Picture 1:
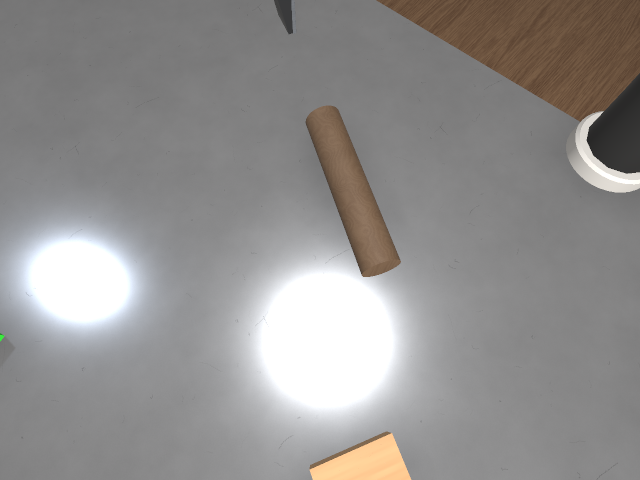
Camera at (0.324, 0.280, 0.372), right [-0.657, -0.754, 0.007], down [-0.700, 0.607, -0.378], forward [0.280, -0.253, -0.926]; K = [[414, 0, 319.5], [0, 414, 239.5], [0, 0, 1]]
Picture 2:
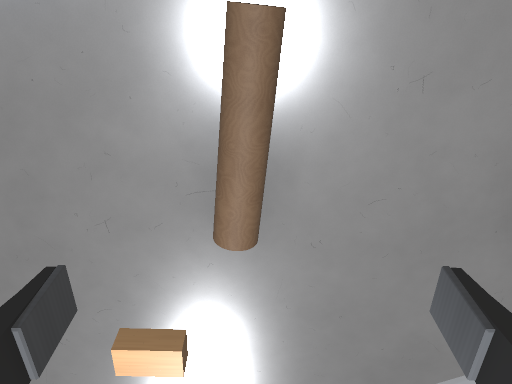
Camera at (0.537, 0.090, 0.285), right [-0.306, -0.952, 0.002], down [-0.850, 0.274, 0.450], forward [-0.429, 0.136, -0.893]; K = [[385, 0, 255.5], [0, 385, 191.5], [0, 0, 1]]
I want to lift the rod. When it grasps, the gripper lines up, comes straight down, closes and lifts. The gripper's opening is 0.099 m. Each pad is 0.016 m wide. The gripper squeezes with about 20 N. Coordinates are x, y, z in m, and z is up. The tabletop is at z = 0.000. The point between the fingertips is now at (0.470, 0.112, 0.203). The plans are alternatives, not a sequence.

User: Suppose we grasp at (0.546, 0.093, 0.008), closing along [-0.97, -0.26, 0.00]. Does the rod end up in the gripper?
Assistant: No.

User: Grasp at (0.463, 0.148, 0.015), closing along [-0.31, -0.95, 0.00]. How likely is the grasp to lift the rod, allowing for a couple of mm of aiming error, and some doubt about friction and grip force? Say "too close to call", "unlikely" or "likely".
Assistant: likely

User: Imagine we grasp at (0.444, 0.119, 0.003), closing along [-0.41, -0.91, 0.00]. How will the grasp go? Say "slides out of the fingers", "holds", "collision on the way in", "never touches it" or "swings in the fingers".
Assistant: holds

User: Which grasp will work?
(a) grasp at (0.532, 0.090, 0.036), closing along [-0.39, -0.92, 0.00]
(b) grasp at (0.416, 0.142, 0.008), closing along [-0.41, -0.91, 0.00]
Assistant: (b)

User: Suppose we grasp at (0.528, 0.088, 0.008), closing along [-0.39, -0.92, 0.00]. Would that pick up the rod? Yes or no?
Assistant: Yes

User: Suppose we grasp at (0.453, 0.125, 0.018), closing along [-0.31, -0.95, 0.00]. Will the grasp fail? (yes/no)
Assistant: no

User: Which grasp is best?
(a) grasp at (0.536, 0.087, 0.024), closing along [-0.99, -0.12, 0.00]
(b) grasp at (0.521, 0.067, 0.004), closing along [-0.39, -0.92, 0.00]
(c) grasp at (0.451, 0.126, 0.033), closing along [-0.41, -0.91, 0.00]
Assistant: (b)
